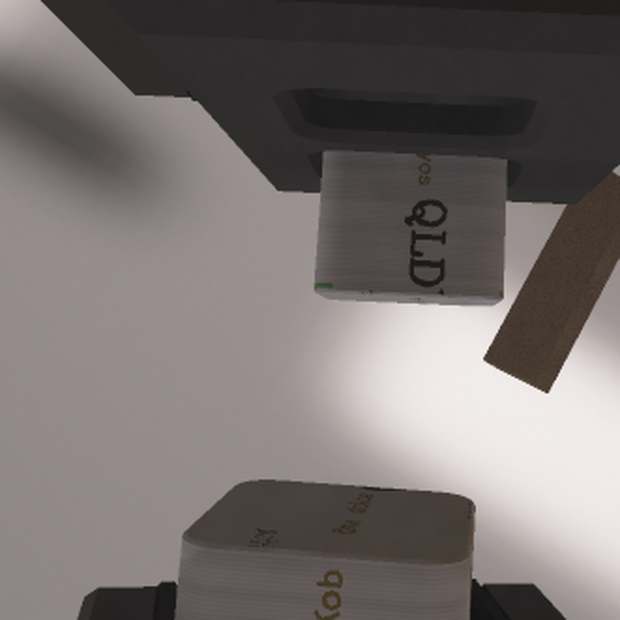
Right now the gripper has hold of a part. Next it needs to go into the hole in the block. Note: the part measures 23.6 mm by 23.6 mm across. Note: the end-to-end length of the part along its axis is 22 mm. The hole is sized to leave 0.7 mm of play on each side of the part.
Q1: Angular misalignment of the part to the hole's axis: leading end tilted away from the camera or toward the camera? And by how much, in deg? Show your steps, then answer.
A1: If it were straight, the part would be seen about 98° from end-on
It's seen about 104° from end-on
Its rear end leans 104 - 98 = 6° away from the camera, so its leading end points toward the camera
Answer: toward, 6°
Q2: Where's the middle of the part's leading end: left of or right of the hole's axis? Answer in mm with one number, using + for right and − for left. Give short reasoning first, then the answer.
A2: Leading end at (340, 514), hole at (414, 122)
Gap along the axis ≈ 37.6 mm
Pushed straight in, it lands at (366, 101)
Its miss has a component of 48.7 px left
Scale that way ≈ 9.82 px/mm
Offset = 48.7 / 9.82 = 5.0 mm
Answer: -5.0
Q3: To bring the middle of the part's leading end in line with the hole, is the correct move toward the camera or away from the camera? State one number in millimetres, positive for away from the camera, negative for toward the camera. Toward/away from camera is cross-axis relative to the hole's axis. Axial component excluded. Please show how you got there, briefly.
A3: Leading end at (340, 514), hole at (414, 122)
Gap along the axis ≈ 37.6 mm
Pushed straight in, it lands at (366, 101)
Its miss has a component of 18.1 px toward the camera
Scale that way ≈ 2.07 px/mm
Offset = 18.1 / 2.07 = 8.7 mm
Answer: 8.7
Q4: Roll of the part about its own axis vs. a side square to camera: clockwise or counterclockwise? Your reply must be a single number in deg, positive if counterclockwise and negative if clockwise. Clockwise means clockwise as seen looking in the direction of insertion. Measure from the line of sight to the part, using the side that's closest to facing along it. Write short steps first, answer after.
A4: Across its leading end, its midline runs from (210, 505) to (473, 524)
Square to the camera, that would run from (206, 509) to (472, 520)
So it's rolled about 8° counterclockwise
Answer: 8
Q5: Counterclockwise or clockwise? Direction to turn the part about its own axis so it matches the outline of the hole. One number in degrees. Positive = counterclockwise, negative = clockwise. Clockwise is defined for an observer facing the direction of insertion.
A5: -4
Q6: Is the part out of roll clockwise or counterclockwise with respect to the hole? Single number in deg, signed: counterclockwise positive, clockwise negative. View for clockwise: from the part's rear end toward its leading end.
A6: 4
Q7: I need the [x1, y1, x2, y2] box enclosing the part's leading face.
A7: [170, 476, 476, 564]
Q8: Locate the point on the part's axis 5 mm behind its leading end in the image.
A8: (336, 574)
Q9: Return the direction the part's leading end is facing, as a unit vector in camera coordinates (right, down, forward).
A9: [0.06, -0.99, 0.16]
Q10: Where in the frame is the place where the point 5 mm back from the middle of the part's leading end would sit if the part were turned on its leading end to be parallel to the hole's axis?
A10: (337, 576)
